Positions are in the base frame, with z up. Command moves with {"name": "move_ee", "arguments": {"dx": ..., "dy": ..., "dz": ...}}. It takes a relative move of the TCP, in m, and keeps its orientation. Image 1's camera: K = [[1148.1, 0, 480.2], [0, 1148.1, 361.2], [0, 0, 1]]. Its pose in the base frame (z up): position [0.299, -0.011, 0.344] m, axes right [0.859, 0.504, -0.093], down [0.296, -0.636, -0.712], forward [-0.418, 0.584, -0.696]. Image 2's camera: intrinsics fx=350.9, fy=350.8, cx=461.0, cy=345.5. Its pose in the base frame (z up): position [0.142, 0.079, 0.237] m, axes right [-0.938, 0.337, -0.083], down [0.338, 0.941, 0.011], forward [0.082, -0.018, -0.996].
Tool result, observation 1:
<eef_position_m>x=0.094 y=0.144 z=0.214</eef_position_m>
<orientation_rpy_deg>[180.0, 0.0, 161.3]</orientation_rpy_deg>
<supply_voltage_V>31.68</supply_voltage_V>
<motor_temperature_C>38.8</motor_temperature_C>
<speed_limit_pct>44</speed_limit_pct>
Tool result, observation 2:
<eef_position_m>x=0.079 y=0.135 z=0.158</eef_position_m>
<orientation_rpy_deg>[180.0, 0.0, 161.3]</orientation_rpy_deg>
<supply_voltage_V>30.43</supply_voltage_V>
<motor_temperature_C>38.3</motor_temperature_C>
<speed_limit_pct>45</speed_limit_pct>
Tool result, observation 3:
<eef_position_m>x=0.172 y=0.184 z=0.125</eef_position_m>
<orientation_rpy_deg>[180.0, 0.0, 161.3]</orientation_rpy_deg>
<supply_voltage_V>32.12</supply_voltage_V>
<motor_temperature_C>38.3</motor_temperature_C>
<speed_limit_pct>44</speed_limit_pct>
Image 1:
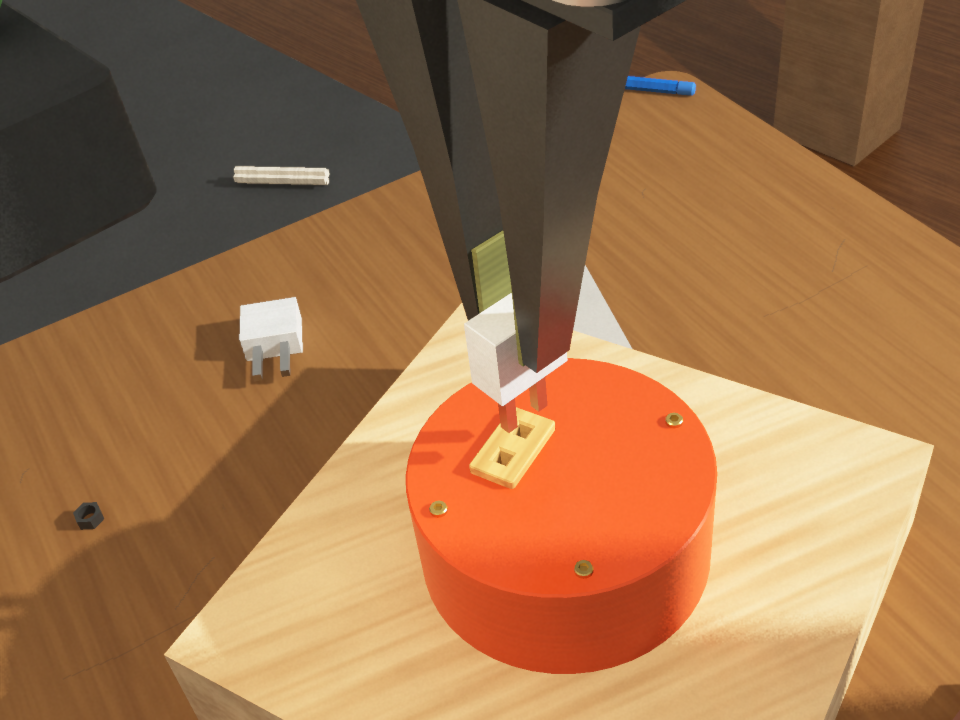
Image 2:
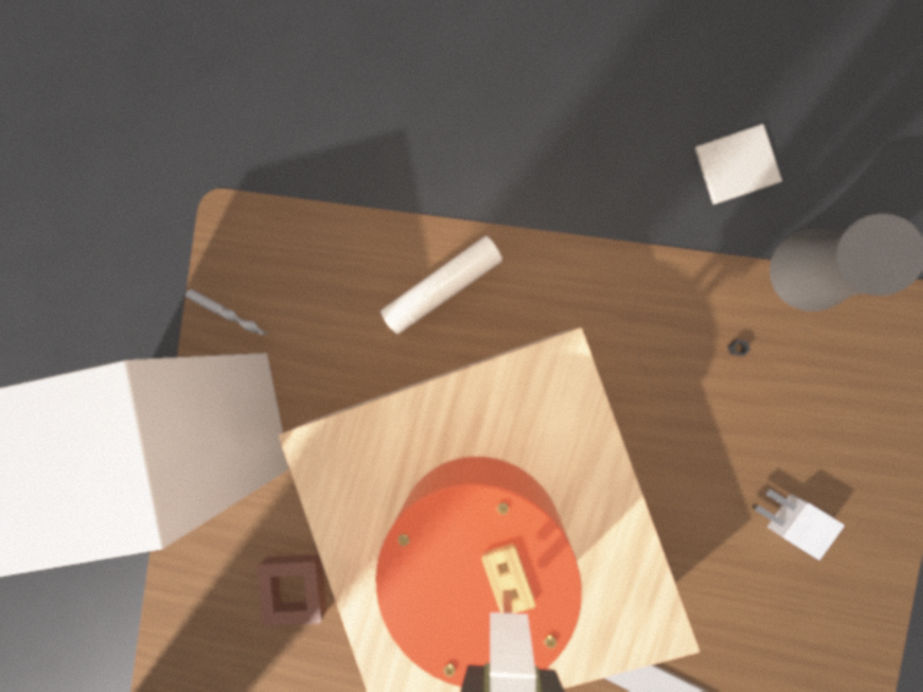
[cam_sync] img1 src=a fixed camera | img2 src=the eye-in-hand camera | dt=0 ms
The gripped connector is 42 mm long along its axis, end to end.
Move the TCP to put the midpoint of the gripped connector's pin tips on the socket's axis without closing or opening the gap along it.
{"name": "move_ee", "arguments": {"dx": -0.003, "dy": -0.004, "dz": 0.000}}

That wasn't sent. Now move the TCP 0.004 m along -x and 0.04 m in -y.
{"name": "move_ee", "arguments": {"dx": -0.004, "dy": -0.040, "dz": 0.000}}
